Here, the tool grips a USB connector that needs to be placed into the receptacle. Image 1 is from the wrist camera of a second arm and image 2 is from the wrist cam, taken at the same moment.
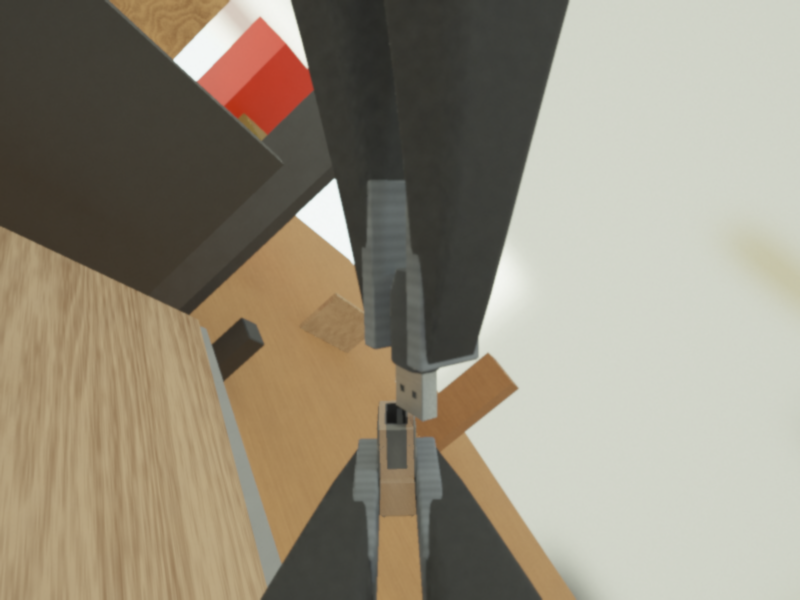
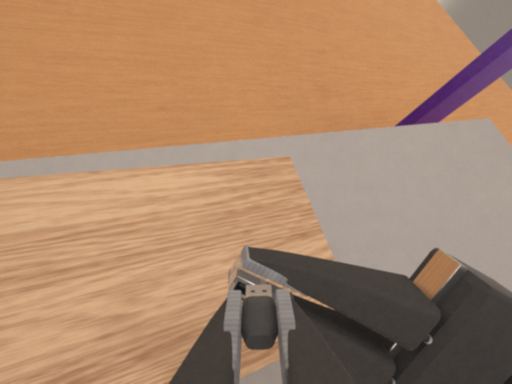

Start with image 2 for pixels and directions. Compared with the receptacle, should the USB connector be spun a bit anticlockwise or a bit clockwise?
clockwise
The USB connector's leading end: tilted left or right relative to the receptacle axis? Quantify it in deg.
0 degrees
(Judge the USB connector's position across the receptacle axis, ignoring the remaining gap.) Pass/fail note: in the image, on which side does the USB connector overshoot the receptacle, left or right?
Right
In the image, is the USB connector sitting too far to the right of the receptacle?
Yes
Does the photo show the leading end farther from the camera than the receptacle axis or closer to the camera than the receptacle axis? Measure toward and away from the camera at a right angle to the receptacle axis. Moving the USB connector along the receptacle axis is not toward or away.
closer
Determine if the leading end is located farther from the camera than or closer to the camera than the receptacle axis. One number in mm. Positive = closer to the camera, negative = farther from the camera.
3
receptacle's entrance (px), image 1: [396, 413]
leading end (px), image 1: [416, 411]
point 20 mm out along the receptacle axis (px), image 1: [394, 337]
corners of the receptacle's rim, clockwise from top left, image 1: [386, 403], [405, 403], [406, 423], [385, 424]
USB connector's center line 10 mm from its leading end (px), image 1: [415, 372]
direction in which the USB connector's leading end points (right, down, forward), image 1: [0.02, 0.98, 0.19]
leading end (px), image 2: [258, 288]
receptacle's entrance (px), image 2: [247, 291]
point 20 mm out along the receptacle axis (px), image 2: [246, 318]
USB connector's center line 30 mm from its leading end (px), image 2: [259, 332]
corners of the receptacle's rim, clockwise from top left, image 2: [238, 281], [261, 292], [256, 300], [233, 289]
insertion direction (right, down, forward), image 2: [-0.01, -0.26, 0.97]
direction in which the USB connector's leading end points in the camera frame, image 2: [-0.01, -0.26, 0.97]
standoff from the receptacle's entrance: 2 mm
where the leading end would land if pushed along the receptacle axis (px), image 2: [258, 286]
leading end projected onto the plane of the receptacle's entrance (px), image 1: [416, 418]
